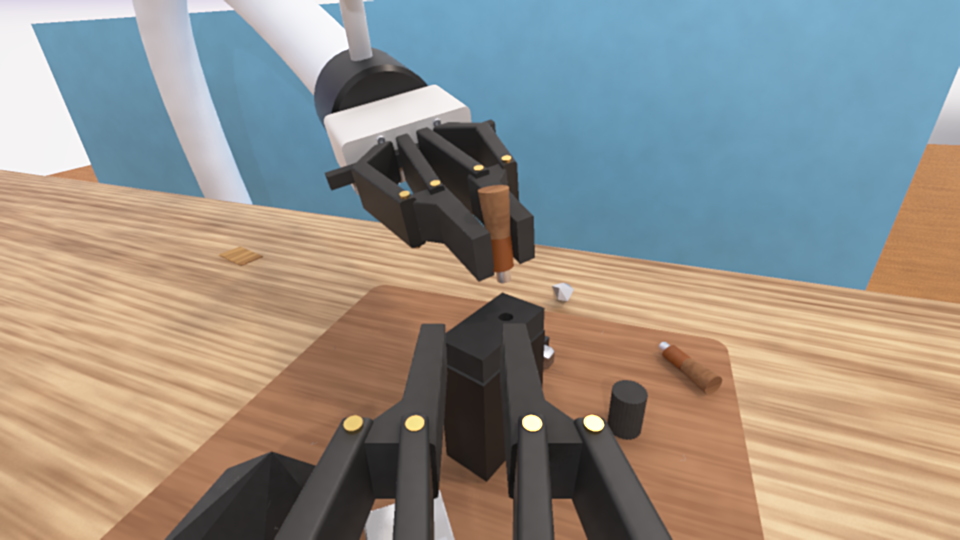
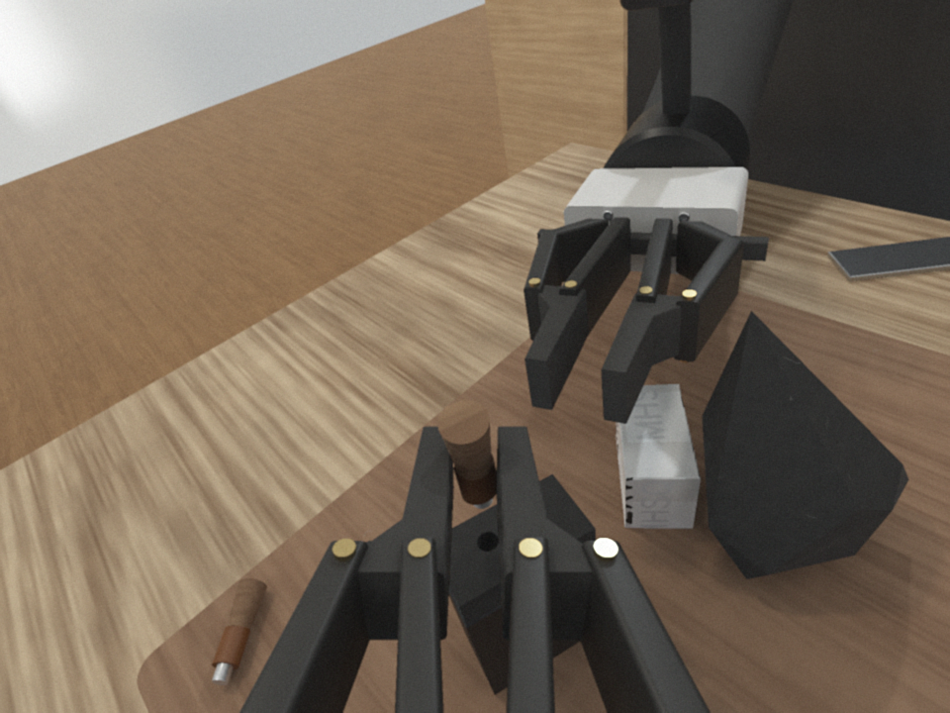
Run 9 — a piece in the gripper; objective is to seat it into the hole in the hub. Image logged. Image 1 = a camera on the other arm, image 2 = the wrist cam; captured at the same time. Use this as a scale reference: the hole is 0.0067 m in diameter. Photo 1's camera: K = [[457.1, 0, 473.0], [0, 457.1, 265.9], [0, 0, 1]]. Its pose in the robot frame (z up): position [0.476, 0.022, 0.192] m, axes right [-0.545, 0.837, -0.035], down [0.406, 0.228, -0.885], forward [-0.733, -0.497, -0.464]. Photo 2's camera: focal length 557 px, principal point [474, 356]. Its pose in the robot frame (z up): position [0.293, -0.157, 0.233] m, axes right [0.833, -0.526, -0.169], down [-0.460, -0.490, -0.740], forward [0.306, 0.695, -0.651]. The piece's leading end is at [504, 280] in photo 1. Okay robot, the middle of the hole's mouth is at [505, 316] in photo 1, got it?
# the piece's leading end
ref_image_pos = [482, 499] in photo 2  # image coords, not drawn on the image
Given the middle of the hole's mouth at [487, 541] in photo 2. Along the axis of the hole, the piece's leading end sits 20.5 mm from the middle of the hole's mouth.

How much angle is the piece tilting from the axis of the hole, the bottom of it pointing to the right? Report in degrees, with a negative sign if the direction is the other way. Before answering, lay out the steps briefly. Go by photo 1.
Bottom at [504, 280]
30 mm back along its center line: [496, 214]
If it were straight, that would be at [503, 216]
The difference has a component of 7.6 px to the left
At about 2.45 px/mm, that's 7.6 / 2.45 = 3.1 mm
Its rear end leans asin(3.1 / 30) = 6° that way, so its bottom points to the right
Answer: 6
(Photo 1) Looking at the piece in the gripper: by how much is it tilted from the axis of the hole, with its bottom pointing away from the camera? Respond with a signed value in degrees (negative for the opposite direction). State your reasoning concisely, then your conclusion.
Bottom at [504, 280]
30 mm back along its center line: [496, 214]
If it were straight, that would be at [503, 216]
The difference has a component of 2.5 px further from the camera
At about 0.9 px/mm, that's 2.5 / 0.9 = 2.8 mm
Its rear end leans asin(2.8 / 30) = 5° that way, so its bottom points nearer to the camera
Answer: -5
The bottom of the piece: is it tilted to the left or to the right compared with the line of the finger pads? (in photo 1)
Left
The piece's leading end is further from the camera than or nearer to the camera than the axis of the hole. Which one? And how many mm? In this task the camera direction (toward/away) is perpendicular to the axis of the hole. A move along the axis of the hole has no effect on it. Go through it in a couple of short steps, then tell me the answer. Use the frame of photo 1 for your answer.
Photo 1: bottom at [504, 280], hole at [505, 316]
Photo 2: bottom at [482, 499], hole at [487, 541]
Let g be the gap along the axis, d the offset away from photo 1's camera, and s the offset to the right in photo 1
s ≈ -0.7 mm
In photo 1 it looks 15.7 mm out along the axis: 0.83 g + 0.56 d = 15.7
In photo 2 it looks 11.7 mm out along the axis: 0.52 g - 0.64 d + 0.57 s = 11.7
Solving: g = 20.5 mm, d = -2.3 mm
Answer: Nearer, 2.3 mm
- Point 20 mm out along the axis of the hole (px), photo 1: [505, 278]
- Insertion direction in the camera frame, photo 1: [0.04, 0.88, 0.46]
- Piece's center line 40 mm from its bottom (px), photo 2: [464, 423]
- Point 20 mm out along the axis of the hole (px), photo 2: [477, 505]
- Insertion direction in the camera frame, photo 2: [0.17, 0.74, 0.65]
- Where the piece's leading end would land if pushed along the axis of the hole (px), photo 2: [492, 536]
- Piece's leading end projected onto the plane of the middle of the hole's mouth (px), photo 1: [504, 319]
